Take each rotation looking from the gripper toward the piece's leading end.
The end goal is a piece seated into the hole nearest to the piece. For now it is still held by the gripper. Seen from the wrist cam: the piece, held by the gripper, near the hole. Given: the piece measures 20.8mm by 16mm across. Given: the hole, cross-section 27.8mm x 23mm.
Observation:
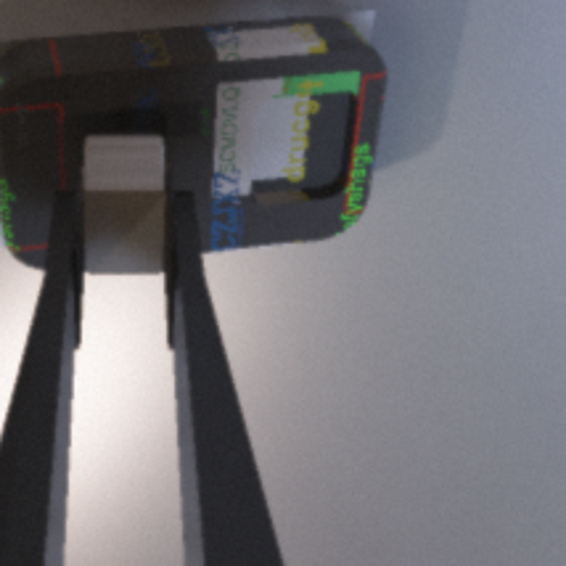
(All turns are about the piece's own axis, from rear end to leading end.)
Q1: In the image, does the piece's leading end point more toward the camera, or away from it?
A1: away
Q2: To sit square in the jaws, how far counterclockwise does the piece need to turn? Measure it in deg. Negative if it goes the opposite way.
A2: 0.0
